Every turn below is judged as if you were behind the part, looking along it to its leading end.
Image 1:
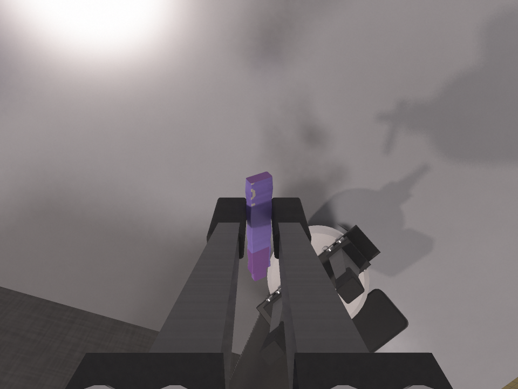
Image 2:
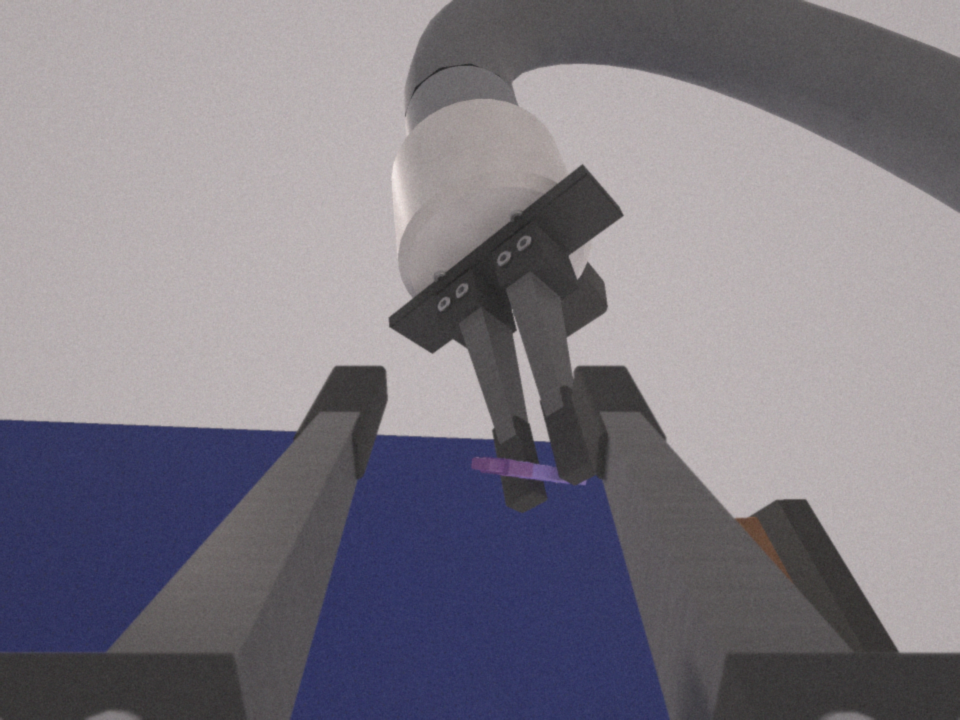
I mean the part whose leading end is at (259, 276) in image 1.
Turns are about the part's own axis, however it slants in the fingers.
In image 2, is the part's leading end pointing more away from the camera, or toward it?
Toward
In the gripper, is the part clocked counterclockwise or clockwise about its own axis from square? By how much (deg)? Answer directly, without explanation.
Counterclockwise, 30°
